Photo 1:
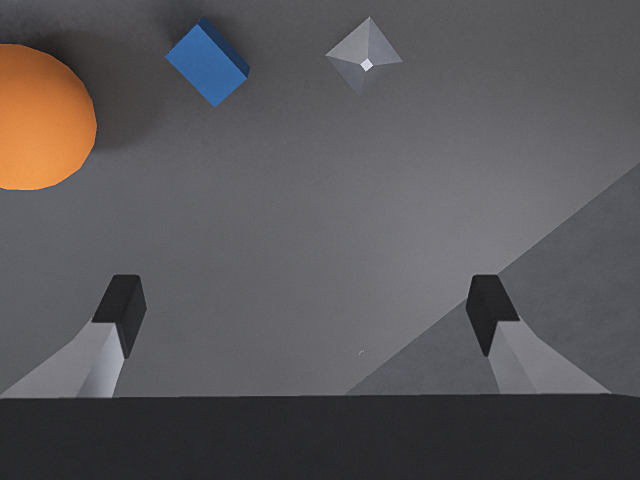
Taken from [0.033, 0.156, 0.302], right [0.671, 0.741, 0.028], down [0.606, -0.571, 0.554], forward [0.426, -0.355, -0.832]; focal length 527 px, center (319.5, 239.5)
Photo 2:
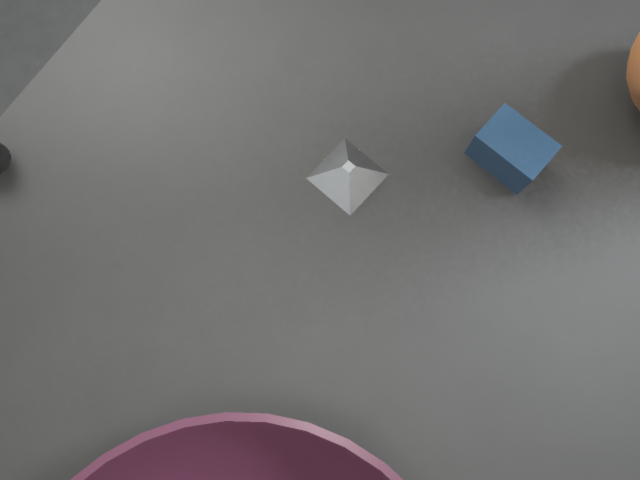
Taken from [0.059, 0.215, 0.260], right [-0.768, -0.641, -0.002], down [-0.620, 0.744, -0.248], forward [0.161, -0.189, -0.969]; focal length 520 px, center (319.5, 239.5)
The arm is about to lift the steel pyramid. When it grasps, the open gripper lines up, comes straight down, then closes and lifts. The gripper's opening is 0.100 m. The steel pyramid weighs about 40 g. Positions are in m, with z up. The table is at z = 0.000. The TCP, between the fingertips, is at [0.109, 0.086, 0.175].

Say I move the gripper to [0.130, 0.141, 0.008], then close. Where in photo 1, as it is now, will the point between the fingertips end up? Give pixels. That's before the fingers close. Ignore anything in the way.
[403, 66]

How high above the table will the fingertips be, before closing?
0.008 m

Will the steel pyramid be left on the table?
Yes

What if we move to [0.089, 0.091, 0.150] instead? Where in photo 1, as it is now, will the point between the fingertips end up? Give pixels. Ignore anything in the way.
[275, 201]

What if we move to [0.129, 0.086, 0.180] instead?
[350, 337]
